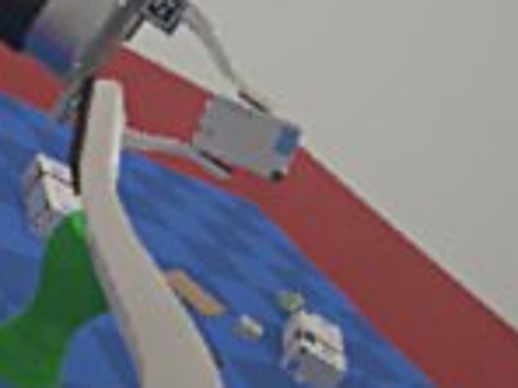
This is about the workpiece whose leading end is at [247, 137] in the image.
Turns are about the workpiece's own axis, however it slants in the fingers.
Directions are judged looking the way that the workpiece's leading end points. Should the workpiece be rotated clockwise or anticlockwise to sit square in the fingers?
anticlockwise

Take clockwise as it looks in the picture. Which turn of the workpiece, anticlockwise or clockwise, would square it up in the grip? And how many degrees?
clockwise, 12.9°

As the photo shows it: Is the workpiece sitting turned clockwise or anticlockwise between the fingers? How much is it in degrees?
anticlockwise, 12.9°
